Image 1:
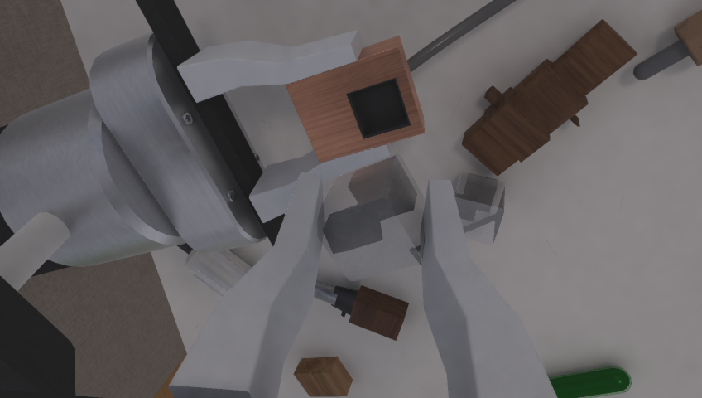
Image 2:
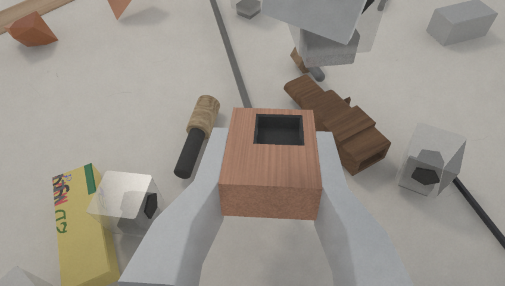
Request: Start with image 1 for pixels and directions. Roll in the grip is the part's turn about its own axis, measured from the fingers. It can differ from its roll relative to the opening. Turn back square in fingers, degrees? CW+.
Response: +32°
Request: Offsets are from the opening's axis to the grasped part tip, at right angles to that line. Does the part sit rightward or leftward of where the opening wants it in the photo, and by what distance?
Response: Rightward, 5.3 mm
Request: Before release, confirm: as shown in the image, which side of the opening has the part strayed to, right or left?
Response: Right
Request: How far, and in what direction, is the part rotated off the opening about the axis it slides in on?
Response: 10 degrees counterclockwise
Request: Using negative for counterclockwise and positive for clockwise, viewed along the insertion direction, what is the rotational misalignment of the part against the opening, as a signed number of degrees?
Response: -10°
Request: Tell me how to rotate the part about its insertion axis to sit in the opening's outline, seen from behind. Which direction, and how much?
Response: Clockwise, 10 degrees
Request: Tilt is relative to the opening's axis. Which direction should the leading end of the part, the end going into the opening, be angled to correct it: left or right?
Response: left
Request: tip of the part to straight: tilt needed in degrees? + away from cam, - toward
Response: +3°
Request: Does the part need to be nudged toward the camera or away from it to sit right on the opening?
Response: Toward it
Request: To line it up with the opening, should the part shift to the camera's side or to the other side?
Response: the camera's side
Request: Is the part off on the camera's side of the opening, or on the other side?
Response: the other side
